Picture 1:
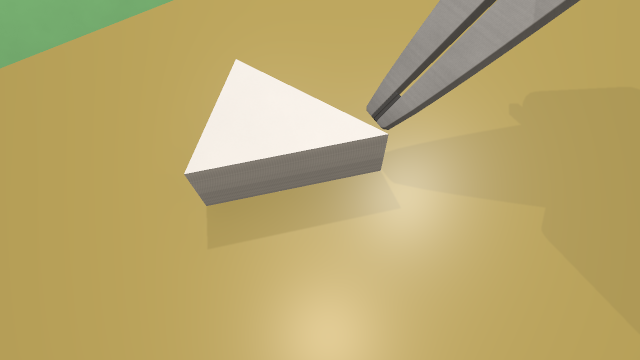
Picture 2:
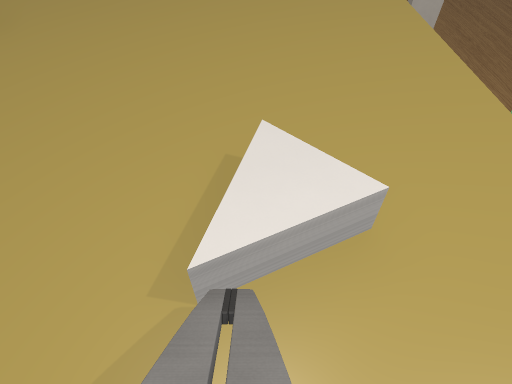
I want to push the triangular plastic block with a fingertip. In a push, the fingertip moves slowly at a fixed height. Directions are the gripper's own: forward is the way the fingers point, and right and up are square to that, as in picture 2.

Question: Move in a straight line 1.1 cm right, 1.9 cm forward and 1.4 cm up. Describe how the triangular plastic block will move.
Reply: It slides, and turns clockwise by about 10° (seen from above).

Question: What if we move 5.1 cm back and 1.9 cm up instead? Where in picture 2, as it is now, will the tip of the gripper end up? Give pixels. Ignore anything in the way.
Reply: (214, 328)
